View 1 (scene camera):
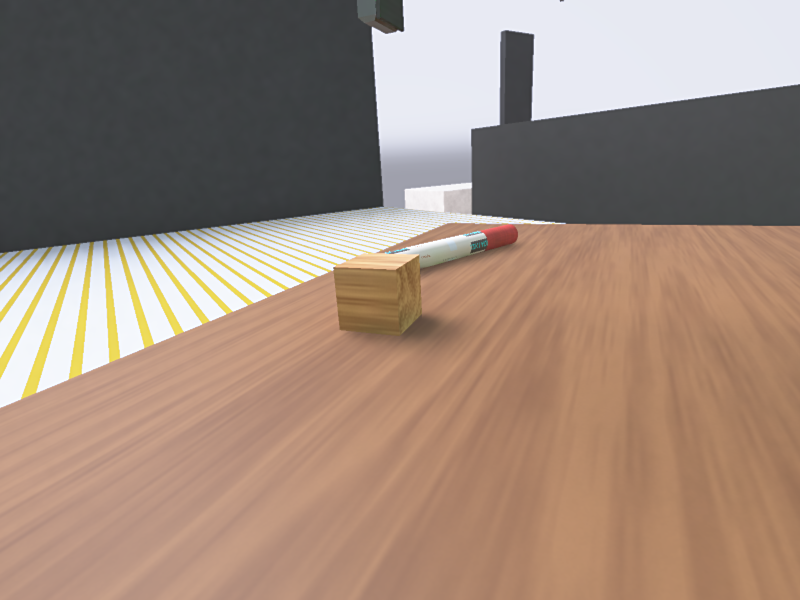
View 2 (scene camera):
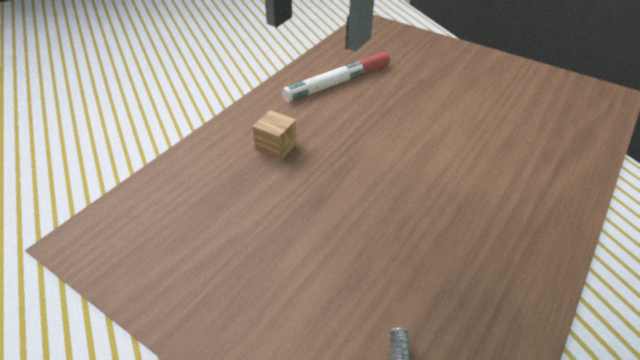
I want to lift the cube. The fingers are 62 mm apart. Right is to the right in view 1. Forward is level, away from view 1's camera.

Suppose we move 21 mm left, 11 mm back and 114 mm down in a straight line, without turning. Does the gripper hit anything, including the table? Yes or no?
Yes
